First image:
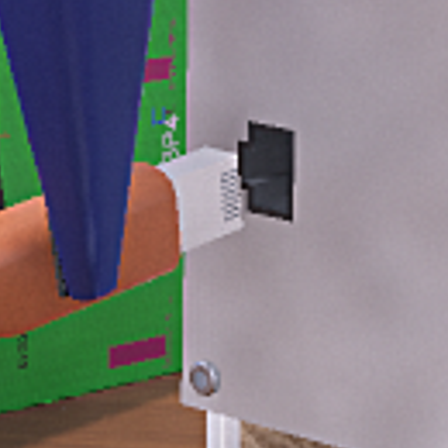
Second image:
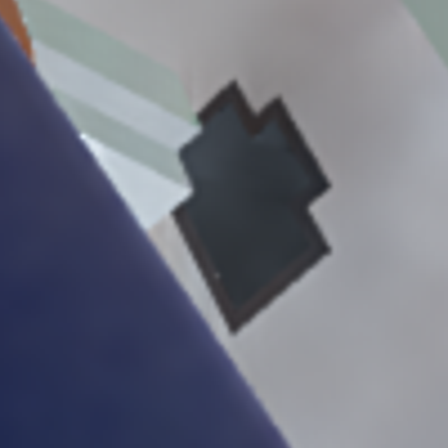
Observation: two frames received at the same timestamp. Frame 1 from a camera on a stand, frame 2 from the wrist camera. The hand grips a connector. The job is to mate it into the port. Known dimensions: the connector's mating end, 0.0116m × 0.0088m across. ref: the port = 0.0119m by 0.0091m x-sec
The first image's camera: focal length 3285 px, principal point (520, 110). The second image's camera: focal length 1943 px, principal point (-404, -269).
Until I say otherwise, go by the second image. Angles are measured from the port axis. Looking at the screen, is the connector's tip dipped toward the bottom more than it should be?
Yes
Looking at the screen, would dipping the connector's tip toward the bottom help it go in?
No
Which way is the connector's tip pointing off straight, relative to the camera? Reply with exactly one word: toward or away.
toward
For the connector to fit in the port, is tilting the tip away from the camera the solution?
Yes
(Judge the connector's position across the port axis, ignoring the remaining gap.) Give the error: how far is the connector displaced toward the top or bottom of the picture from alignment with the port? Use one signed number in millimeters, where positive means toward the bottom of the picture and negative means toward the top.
-1 mm
